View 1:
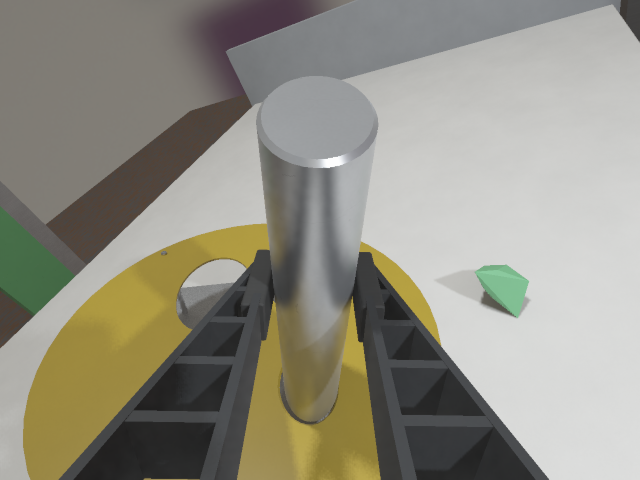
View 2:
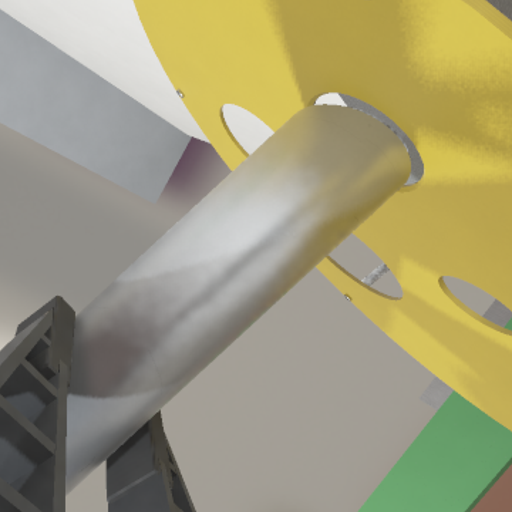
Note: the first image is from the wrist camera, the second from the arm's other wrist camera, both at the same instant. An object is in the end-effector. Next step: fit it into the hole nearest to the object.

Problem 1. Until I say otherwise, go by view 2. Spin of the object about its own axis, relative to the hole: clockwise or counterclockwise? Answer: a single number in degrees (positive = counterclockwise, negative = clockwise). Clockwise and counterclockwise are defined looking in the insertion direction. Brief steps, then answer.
Across its tip, its midline runs from [320, 106] to [367, 189]
Matched to the hole, that would run from [316, 107] to [371, 189]
So it's rolled about 7° clockwise
=> -7
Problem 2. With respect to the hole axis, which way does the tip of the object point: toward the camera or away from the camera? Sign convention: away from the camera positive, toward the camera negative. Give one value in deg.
11
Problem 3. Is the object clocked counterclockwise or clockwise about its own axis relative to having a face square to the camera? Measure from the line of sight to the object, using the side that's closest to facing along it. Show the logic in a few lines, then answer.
Across its tip, its midline runs from [320, 106] to [367, 189]
Square to the camera, that would run from [308, 113] to [381, 186]
So it's rolled about 25° clockwise
=> Clockwise
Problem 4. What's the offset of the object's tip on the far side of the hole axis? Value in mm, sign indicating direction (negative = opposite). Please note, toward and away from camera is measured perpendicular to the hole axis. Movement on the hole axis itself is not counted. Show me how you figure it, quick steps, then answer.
View 2: tip at [344, 149], hole at [359, 144]
View 1: tip at [311, 380], hole at [308, 383]
Let g be the gap along the axis, d the offset away from view 2's camera, and s the offset downward in view 2
s ≈ -1.4 mm
In view 2 it looks 3.0 mm out along the axis: 0.94 g + 0.33 d = 3.0
In view 1 it looks 1.1 mm out along the axis: 0.55 g + 0.79 d - 0.26 s = 1.1
Solving: g = 3.8 mm, d = -1.7 mm
=> -1.7
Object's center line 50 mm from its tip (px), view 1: [312, 331]
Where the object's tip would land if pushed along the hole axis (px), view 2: [357, 138]
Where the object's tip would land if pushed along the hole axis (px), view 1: [311, 384]
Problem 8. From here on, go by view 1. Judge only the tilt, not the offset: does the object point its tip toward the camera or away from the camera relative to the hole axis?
Away
